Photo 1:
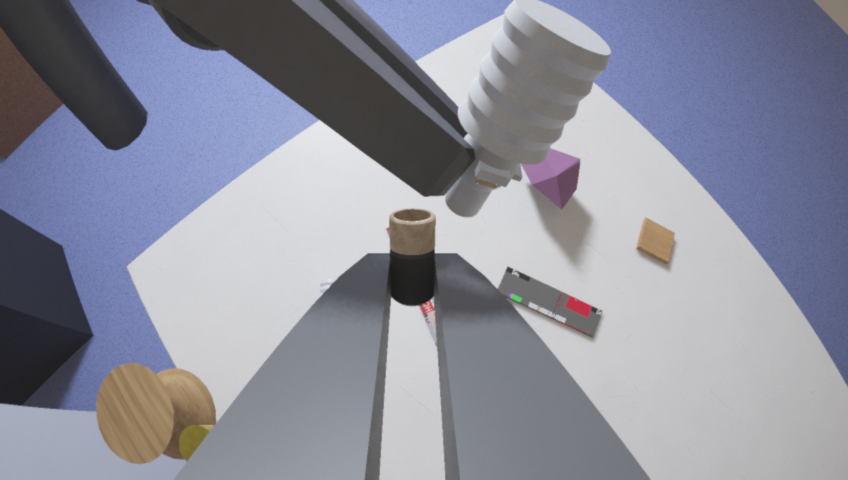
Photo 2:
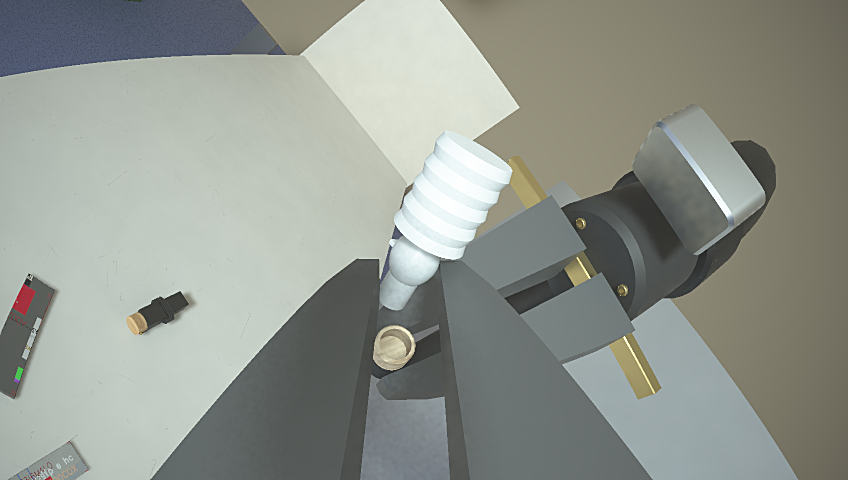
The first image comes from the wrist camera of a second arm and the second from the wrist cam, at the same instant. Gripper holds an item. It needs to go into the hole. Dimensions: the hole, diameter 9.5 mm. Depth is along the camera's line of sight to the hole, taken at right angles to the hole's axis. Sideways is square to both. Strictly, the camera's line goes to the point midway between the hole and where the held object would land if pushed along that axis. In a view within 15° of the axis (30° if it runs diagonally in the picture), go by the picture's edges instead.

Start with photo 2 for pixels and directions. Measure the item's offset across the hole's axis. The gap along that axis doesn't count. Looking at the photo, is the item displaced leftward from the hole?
Yes
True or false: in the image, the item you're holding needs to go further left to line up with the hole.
False
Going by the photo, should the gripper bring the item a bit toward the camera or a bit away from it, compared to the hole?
A bit toward the camera, 10 mm.
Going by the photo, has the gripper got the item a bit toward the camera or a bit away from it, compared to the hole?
A bit away from the camera, 10 mm.
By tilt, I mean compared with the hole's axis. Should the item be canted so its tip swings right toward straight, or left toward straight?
Right
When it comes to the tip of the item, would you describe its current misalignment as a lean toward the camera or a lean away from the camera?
Toward
